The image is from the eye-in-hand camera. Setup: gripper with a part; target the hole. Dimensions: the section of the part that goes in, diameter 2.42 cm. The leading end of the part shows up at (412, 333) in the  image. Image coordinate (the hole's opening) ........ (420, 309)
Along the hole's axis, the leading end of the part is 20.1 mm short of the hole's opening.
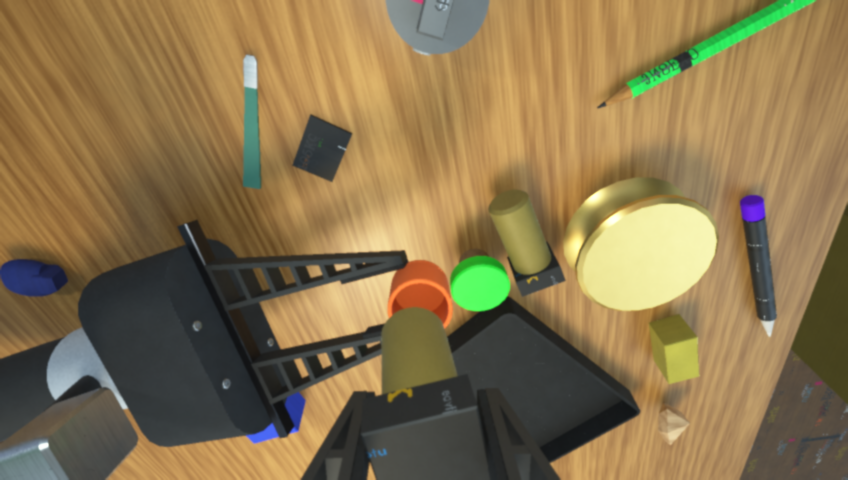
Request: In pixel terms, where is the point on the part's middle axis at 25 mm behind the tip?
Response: (418, 373)
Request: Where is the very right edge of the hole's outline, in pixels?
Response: (448, 309)
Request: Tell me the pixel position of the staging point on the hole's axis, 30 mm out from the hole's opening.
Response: (420, 345)
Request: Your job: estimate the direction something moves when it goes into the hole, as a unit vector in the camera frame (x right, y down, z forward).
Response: [-0.01, -0.26, 0.96]
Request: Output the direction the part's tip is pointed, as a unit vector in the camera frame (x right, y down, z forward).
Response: [-0.10, -0.32, 0.94]
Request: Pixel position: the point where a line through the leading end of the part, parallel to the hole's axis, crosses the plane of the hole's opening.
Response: (413, 310)
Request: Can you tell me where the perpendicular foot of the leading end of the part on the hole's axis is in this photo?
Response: (420, 332)
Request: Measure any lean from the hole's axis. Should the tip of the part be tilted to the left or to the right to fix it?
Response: The tip should be tilted to the right.
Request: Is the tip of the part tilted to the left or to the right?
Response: The tip is tilted to the left.
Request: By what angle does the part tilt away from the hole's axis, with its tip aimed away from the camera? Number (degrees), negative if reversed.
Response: -3
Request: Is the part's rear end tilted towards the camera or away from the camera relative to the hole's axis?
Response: Away
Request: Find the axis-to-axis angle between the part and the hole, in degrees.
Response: 6°
